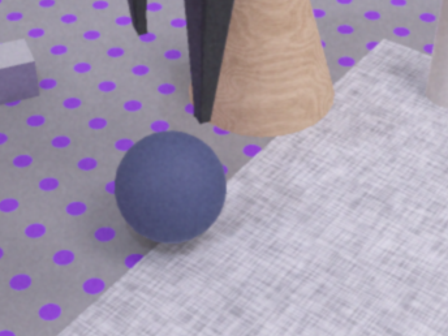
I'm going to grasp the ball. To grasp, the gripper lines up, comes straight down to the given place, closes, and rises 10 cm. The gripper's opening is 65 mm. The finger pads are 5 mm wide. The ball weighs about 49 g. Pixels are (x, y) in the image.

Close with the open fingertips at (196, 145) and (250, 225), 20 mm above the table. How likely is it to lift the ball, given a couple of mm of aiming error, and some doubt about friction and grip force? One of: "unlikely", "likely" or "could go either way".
unlikely
